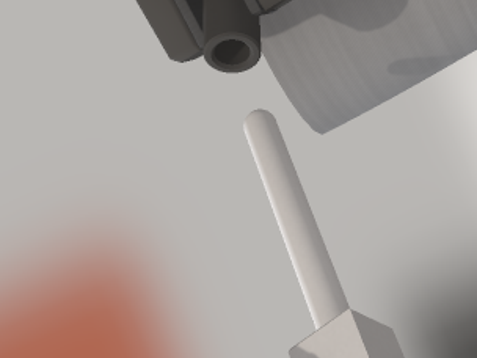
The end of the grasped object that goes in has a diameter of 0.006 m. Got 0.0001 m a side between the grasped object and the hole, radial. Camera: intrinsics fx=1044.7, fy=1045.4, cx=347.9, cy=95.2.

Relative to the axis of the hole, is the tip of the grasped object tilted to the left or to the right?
Left
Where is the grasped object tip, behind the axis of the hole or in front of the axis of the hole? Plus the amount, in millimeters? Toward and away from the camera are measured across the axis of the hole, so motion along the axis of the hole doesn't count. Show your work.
Tip at (255, 114), hole at (232, 54)
Gap along the axis ≈ 2.3 mm
Pushed straight in, it lands at (255, 104)
Its miss has a component of 50.9 px away from the viewer
Scale that way ≈ 3.85 px/mm
Offset = 50.9 / 3.85 = 13.2 mm
Answer: 13.2 mm behind
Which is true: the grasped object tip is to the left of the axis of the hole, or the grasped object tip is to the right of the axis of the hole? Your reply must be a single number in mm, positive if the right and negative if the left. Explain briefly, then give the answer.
Tip at (255, 114), hole at (232, 54)
Gap along the axis ≈ 2.3 mm
Pushed straight in, it lands at (255, 104)
Its miss has a component of 21.6 px to the right
Scale that way ≈ 5.63 px/mm
Offset = 21.6 / 5.63 = 3.8 mm
Answer: +3.8
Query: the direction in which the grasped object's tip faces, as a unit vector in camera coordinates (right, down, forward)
[-0.32, -0.70, 0.64]
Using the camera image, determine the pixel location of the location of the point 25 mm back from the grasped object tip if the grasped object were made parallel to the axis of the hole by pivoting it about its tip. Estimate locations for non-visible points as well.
(260, 227)
